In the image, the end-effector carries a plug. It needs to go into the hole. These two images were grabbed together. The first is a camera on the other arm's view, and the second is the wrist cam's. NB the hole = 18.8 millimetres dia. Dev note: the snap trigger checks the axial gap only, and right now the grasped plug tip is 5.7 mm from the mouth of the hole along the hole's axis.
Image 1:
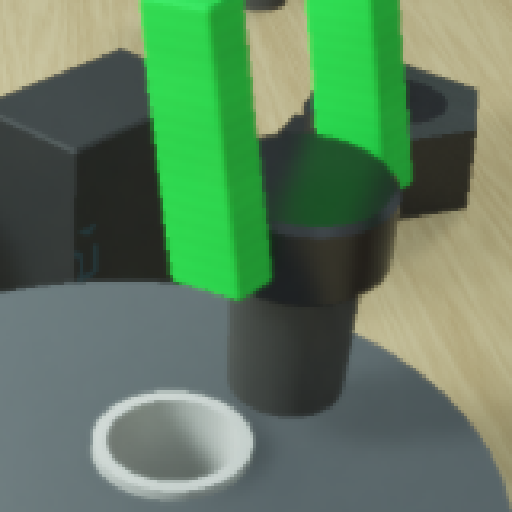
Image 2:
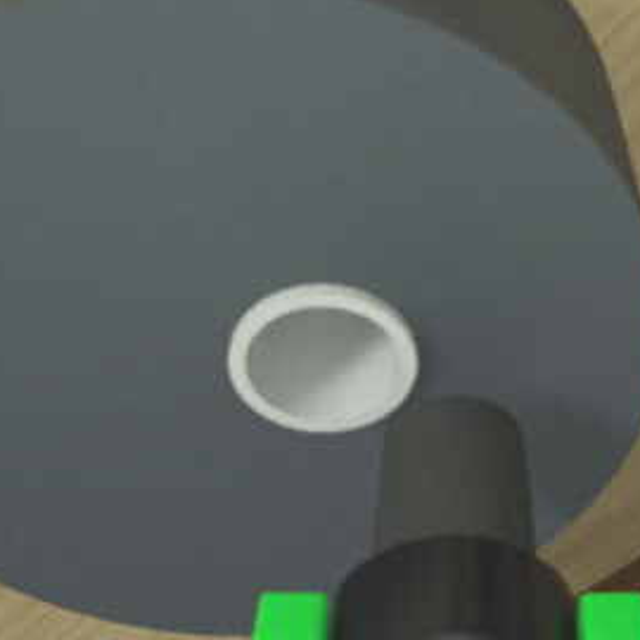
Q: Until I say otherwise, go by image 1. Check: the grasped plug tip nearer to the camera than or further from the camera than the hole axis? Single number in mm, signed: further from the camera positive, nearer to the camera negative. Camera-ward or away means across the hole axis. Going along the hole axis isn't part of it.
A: 7.8
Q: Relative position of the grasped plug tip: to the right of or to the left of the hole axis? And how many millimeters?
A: Right, 15.6 mm
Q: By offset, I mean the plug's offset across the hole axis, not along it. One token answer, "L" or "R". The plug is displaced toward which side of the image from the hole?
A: R
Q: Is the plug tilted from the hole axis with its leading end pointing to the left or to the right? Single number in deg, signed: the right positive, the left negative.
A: -1
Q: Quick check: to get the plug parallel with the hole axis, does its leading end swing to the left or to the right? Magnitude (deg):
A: Right, 1 degree
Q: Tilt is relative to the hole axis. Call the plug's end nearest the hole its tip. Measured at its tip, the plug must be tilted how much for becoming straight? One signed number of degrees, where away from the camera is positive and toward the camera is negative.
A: -4°
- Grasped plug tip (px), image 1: (285, 379)
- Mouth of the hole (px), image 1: (172, 439)
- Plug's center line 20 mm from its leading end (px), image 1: (297, 264)
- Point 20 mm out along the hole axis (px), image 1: (177, 319)
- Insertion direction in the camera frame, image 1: [-0.06, 0.91, 0.41]
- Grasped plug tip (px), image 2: (453, 442)
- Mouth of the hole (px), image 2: (323, 365)
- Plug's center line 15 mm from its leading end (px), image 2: (454, 550)
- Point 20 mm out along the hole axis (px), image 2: (314, 497)
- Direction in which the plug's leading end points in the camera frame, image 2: [0.00, -0.57, 0.82]
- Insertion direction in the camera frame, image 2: [-0.04, -0.52, 0.85]
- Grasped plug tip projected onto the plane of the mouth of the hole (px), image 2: (452, 407)
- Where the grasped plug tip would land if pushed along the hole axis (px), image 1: (283, 411)
